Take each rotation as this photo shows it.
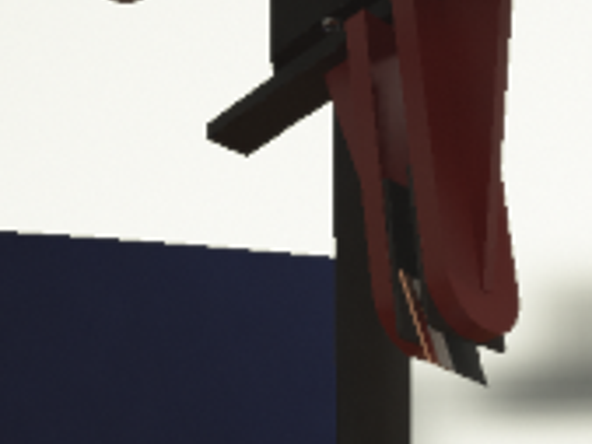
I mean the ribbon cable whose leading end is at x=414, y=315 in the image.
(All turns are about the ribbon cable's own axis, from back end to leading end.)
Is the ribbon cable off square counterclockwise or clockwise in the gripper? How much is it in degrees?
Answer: 8 deg counterclockwise
